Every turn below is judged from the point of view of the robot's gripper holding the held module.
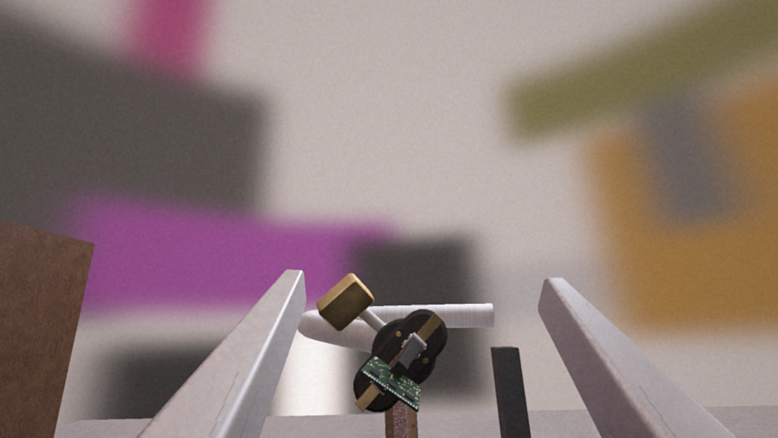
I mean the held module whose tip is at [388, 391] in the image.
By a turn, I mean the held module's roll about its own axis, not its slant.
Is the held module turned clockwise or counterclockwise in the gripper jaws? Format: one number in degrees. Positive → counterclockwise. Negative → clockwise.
-12

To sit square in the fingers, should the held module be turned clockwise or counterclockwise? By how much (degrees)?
Counterclockwise, 12°
